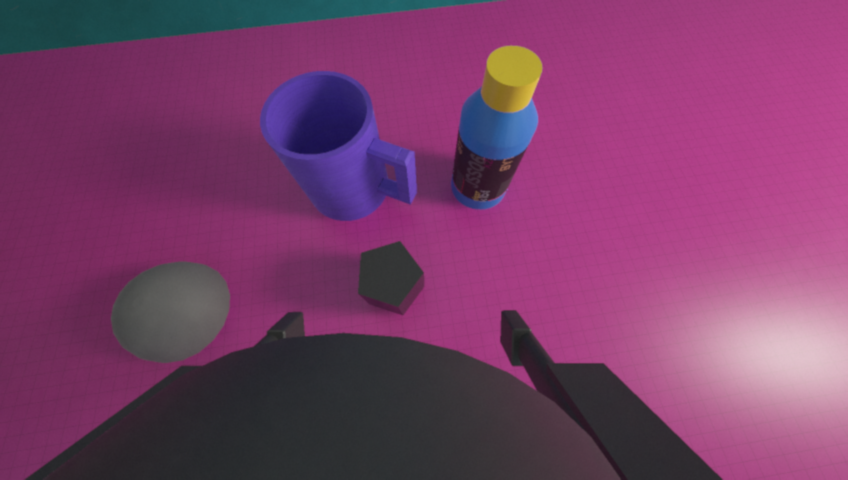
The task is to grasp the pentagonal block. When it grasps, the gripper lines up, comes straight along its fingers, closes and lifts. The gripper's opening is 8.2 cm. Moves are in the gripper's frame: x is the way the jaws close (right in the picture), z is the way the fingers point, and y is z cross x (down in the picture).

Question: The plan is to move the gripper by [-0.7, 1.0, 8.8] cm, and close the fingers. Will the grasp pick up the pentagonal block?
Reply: Yes.

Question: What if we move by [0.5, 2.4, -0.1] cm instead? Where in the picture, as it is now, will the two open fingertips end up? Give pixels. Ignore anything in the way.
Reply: [319, 382] and [510, 381]

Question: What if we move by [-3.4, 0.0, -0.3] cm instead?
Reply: [219, 332] and [418, 330]

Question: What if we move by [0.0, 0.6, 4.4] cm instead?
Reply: [335, 303] and [481, 302]

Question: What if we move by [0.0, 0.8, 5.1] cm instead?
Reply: [339, 302] and [479, 301]

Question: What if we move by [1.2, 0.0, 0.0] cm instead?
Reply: [332, 327] and [528, 326]

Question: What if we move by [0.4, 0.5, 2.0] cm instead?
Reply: [329, 320] and [498, 319]

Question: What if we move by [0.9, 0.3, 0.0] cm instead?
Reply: [327, 334] and [522, 333]
